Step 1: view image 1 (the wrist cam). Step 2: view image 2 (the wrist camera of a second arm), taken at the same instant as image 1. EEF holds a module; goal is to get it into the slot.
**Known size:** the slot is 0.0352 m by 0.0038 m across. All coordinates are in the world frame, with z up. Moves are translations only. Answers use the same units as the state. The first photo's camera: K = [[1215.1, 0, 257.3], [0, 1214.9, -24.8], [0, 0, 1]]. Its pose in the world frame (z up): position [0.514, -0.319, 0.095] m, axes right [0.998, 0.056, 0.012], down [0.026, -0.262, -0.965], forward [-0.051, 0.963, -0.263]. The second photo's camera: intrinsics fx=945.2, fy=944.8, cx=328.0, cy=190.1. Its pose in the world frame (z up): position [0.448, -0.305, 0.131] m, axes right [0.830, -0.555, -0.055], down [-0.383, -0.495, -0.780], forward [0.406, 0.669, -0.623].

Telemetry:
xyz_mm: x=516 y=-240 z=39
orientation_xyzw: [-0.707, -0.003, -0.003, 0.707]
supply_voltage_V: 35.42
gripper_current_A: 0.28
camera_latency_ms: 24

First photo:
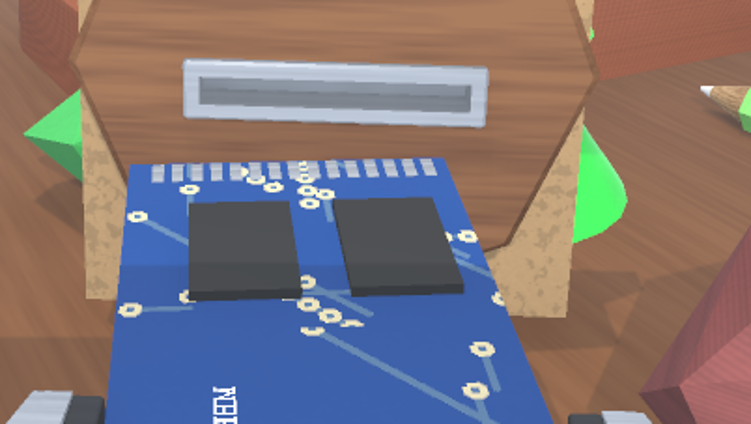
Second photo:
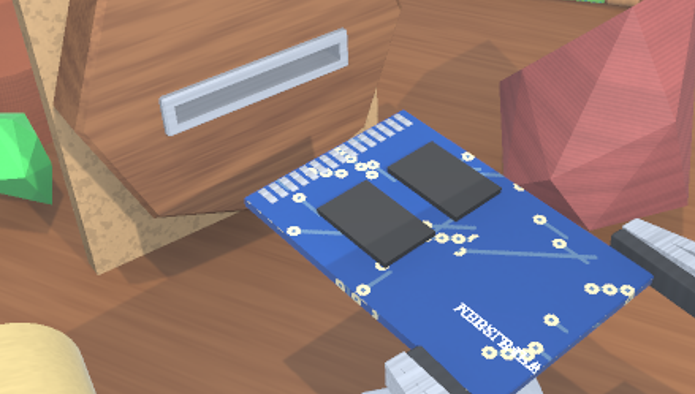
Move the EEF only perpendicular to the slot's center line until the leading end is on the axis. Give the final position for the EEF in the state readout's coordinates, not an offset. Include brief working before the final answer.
Now at x=516 y=-240 z=39
Move by x=5 y=0 z=-3
x: 516 + 5 = 521
y: -240 + 0 = -240
z: 39 - 3 = 36
So: x=521 y=-240 z=36
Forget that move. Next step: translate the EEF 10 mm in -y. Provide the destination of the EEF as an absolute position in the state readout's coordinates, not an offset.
x=516 y=-250 z=39
